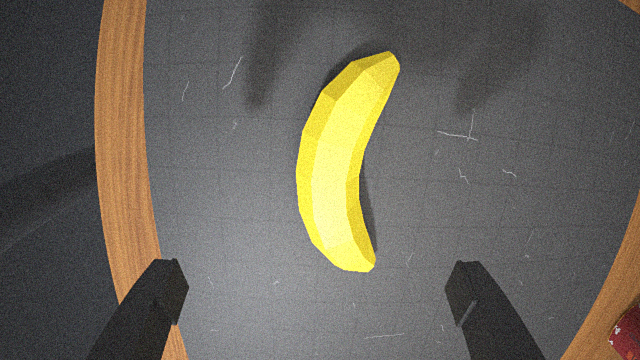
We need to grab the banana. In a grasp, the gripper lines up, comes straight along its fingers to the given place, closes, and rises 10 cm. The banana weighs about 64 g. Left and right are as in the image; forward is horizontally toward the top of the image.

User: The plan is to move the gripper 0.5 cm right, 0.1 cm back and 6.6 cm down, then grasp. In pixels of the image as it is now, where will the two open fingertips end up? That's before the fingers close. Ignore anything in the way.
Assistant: [237, 205] and [414, 206]

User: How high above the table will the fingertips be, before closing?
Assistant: 1.0 cm

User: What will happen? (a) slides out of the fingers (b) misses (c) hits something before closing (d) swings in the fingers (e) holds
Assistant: e
